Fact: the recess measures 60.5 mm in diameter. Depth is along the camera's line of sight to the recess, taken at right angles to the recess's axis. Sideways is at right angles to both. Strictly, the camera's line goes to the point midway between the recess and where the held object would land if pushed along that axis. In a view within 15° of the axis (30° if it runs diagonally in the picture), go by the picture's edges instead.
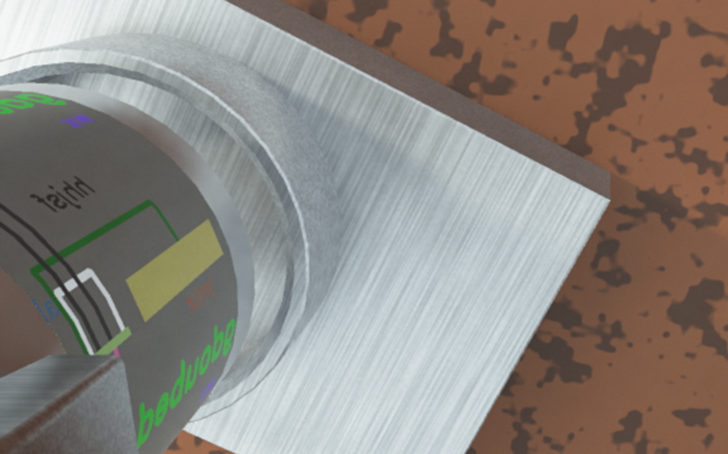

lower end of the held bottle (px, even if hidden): (68, 267)
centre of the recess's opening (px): (103, 251)
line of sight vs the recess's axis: 36°
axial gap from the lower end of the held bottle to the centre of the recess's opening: 11.4 mm
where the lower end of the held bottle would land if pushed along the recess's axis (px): (108, 241)
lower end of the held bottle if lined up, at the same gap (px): (62, 277)
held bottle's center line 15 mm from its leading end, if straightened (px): (4, 307)
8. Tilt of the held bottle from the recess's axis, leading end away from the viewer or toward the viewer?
away
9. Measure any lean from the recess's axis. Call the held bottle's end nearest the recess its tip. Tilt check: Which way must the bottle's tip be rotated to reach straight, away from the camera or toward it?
The tip must be rotated 3° toward the camera.
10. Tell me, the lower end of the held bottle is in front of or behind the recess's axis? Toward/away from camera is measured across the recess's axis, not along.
in front
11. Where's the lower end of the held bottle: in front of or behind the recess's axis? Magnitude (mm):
in front, 1.9 mm
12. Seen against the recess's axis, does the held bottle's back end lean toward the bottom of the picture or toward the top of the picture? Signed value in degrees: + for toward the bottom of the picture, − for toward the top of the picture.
0
